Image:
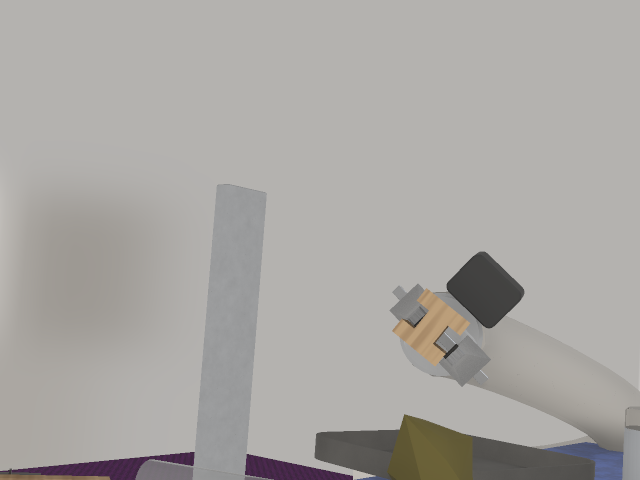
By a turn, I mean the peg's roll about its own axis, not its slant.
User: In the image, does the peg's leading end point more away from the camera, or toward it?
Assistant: Toward

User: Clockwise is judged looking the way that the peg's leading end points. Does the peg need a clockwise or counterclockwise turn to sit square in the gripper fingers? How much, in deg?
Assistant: 7 degrees counterclockwise
